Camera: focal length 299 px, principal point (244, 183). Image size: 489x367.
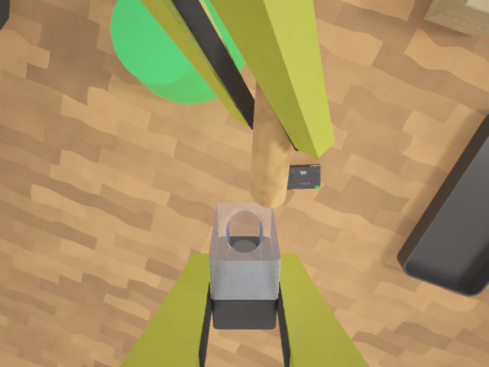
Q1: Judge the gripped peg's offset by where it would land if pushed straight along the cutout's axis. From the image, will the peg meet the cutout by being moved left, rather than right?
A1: Yes

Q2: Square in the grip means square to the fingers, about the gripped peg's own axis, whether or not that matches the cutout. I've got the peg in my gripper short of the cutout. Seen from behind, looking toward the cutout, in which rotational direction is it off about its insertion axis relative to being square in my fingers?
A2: Clockwise

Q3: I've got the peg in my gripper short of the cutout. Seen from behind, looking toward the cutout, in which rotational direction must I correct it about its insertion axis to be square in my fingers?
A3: Counter-clockwise

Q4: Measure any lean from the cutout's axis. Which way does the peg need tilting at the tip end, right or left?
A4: Right

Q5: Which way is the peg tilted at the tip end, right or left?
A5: Left

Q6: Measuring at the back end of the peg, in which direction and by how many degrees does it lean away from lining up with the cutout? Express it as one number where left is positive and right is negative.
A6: -3°
